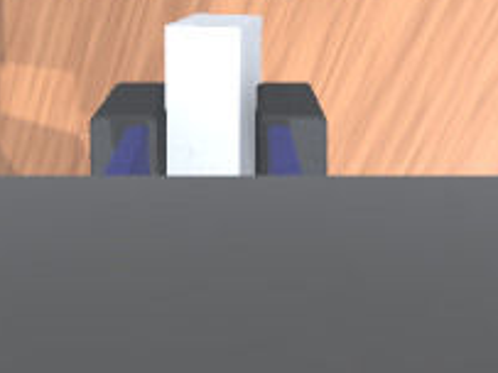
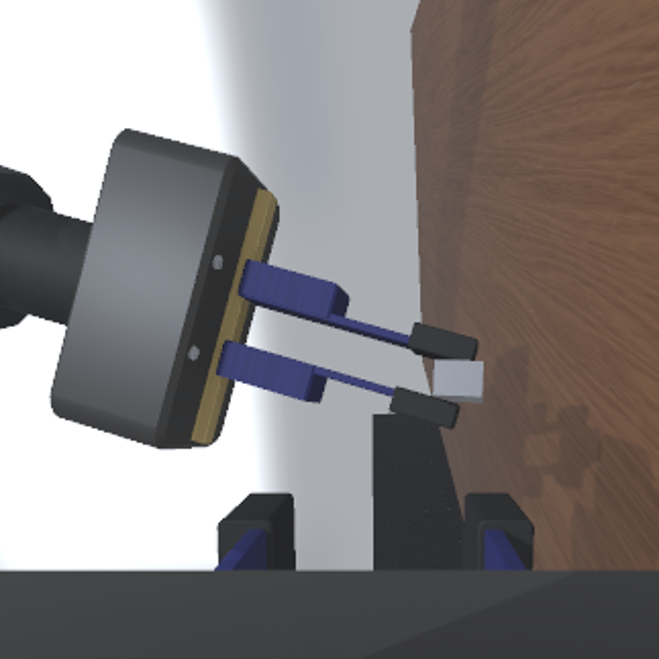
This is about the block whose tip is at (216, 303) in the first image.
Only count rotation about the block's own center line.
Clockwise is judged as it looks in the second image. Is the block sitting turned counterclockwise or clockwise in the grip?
counterclockwise
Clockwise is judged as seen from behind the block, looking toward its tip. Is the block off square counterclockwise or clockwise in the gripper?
clockwise
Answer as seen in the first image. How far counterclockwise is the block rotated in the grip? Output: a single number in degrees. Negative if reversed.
-14.1
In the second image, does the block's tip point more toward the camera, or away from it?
toward
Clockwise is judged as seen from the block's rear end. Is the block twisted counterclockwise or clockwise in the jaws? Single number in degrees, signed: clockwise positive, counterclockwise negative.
+14.1
